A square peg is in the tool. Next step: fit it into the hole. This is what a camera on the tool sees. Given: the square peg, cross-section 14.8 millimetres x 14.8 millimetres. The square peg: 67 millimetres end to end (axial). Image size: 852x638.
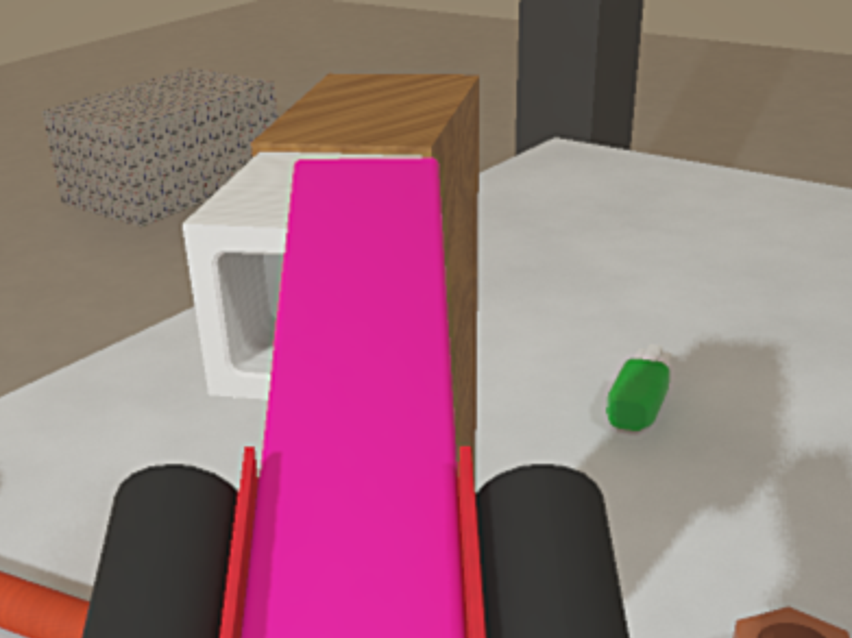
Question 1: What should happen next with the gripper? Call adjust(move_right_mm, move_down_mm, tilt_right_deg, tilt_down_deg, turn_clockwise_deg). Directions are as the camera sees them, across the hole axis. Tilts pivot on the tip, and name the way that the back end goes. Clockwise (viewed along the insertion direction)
adjust(-13.8, 18.2, -13, -12, -4)
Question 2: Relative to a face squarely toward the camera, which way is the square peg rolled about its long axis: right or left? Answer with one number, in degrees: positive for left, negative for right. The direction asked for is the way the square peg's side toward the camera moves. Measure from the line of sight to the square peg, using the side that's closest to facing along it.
2
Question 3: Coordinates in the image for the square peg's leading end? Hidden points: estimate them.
[366, 222]
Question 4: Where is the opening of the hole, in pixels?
[283, 319]
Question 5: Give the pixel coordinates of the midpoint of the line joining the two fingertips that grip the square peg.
[359, 511]
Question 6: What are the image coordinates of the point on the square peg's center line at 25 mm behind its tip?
[363, 376]
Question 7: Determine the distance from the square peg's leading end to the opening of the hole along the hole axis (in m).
0.012
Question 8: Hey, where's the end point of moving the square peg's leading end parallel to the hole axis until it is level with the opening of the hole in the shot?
[392, 186]
